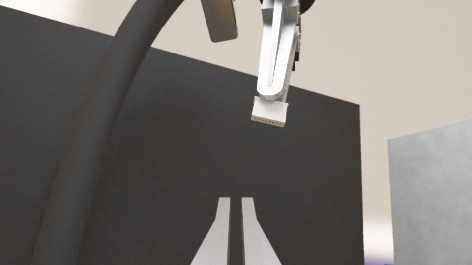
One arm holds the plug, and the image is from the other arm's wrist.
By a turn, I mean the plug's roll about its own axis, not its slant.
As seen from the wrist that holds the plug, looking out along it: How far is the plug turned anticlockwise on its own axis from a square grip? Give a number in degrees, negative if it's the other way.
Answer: +18
